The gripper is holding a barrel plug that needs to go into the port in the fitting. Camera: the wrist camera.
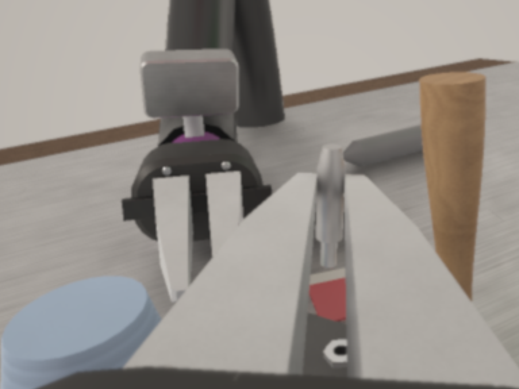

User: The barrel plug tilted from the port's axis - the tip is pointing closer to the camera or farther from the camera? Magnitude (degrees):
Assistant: 0°
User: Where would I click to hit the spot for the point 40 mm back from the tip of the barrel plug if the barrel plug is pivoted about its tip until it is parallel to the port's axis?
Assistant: (317, 155)
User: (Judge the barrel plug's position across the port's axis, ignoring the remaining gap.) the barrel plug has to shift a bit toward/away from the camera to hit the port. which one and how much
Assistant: toward, 1.6 mm
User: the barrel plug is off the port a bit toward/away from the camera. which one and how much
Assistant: away, 1.6 mm
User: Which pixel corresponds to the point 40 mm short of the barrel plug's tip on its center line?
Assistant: (331, 155)
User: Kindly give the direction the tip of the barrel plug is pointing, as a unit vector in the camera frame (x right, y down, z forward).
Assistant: [-0.02, 0.96, 0.28]
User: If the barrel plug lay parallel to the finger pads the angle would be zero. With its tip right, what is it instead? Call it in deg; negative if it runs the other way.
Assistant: 0
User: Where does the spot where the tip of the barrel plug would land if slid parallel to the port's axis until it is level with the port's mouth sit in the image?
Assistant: (336, 347)
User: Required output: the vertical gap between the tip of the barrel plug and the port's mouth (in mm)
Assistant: 33.7 mm
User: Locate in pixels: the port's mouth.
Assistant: (341, 350)
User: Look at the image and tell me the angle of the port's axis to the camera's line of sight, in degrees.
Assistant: 51°
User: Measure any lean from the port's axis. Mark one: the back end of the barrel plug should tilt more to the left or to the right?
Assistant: left
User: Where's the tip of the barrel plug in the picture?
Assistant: (328, 265)
